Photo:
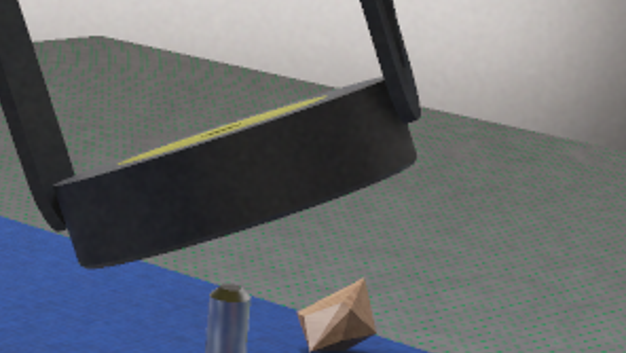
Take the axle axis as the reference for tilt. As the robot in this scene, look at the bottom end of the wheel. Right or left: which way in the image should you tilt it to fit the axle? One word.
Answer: left

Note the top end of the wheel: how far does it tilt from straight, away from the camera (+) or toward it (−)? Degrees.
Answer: 9°

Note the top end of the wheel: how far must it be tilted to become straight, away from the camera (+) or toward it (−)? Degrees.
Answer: -9°

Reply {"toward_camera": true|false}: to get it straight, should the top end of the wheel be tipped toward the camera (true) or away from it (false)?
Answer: {"toward_camera": true}

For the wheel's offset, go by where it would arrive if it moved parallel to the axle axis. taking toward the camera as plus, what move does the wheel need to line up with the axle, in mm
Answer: +3.5 mm

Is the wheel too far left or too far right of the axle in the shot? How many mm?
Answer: Right, 1.7 mm
